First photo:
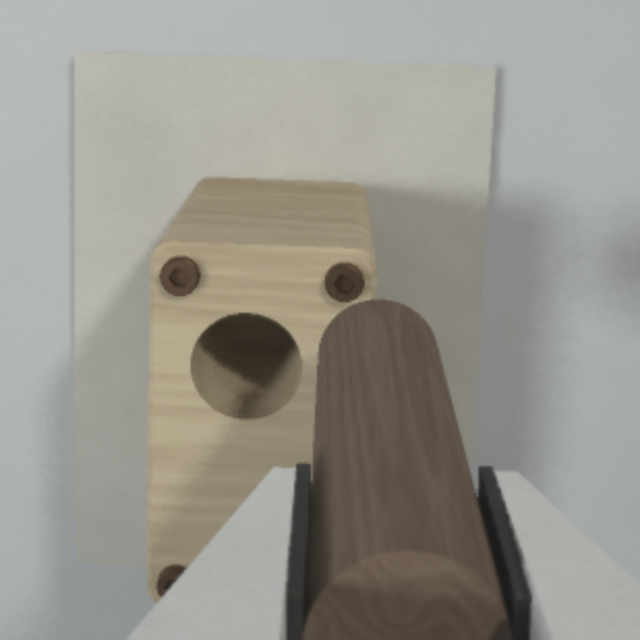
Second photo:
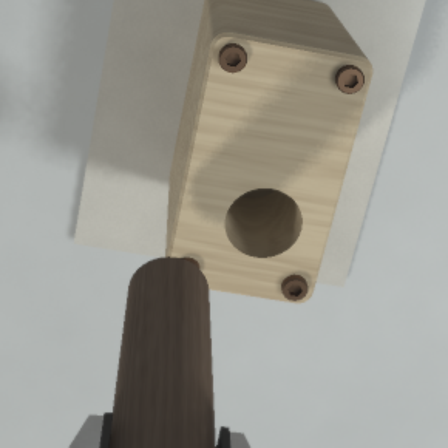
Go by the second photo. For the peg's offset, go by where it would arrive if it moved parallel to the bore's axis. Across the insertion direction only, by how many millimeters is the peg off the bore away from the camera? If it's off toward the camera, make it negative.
+4.5 mm
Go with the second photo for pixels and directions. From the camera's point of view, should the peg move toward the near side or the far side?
Toward the near side.
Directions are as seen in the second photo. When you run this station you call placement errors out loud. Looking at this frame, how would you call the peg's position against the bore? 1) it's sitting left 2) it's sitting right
1
